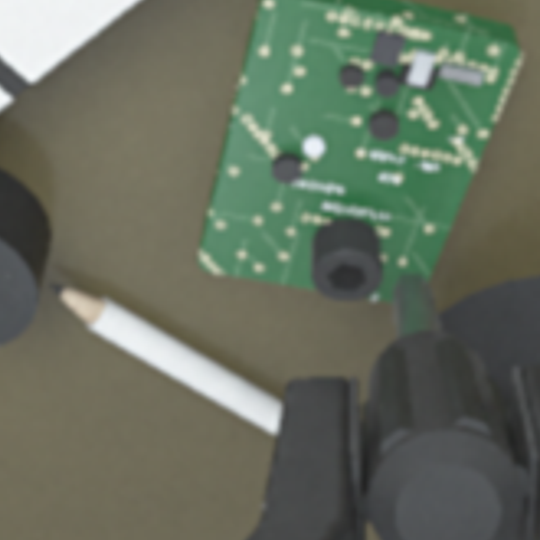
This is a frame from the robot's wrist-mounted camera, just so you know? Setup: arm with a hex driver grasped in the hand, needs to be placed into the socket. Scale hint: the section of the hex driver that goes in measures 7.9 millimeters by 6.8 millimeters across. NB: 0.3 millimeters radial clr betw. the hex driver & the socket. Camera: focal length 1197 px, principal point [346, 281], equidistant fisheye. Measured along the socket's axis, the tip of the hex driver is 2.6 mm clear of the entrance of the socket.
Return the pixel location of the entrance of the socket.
[347, 278]

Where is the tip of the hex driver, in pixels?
[411, 289]

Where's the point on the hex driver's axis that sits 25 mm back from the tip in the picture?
[416, 320]

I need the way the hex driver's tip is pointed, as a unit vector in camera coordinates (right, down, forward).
[0.01, -0.22, 0.98]

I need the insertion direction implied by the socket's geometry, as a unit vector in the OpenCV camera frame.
[-0.02, -0.70, 0.71]

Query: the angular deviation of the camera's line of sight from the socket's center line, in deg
44

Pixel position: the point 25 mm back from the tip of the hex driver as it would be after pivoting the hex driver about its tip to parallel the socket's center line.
[419, 383]

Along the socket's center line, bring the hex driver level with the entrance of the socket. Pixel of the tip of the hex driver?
[410, 280]

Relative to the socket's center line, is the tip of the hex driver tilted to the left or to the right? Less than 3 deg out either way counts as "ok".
ok

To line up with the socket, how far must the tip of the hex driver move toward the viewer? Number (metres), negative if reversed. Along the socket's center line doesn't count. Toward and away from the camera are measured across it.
0.002

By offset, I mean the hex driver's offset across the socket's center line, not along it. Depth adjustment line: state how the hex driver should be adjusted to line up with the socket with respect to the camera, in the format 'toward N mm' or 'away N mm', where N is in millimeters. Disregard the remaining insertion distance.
toward 2 mm

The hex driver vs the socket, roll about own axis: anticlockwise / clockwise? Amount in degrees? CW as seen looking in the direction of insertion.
Unclear from this view: probably between 4 deg anticlockwise and 32 deg anticlockwise. I'd look again from closer, or from another side.

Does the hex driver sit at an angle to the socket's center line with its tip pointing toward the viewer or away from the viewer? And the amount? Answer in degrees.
32 deg away

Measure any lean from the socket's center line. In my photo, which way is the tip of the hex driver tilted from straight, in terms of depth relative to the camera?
Away from the camera
